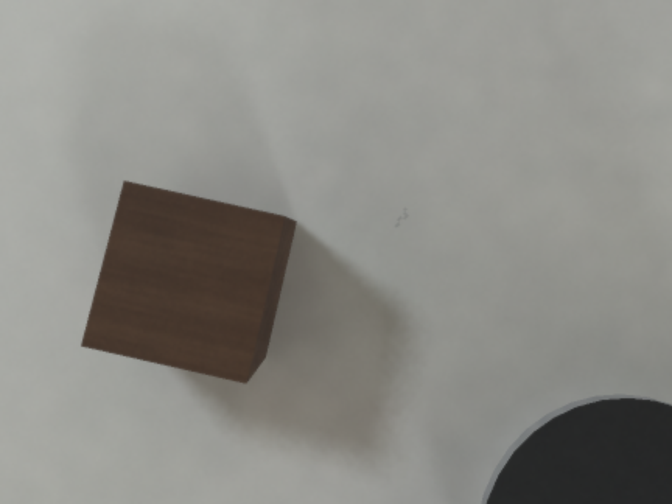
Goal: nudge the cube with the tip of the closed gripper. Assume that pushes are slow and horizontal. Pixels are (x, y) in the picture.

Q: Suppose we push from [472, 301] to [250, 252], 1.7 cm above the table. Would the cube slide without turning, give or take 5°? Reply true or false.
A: false
